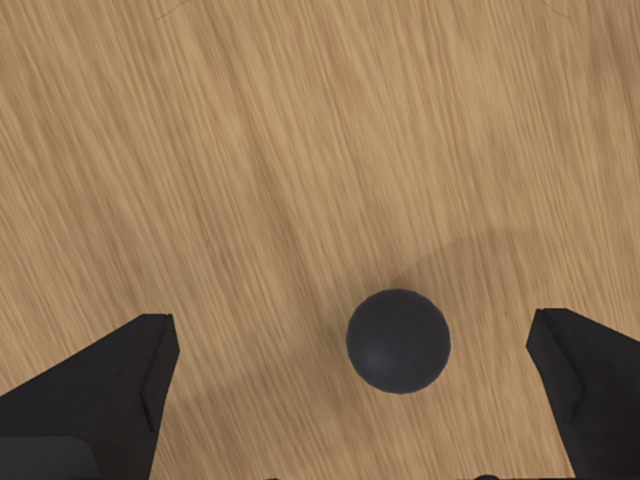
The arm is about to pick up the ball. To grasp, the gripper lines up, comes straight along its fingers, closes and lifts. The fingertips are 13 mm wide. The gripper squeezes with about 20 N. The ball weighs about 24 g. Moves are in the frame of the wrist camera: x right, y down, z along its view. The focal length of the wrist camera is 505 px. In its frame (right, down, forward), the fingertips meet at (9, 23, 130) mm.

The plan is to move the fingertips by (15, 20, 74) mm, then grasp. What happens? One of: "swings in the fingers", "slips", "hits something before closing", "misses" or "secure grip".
secure grip

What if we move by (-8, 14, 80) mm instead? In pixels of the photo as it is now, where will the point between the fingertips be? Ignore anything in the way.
(321, 329)

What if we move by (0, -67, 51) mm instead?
(344, 117)

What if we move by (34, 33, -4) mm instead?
(490, 466)

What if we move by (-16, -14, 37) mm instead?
(296, 268)

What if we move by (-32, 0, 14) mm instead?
(238, 321)

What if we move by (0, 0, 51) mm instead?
(344, 304)
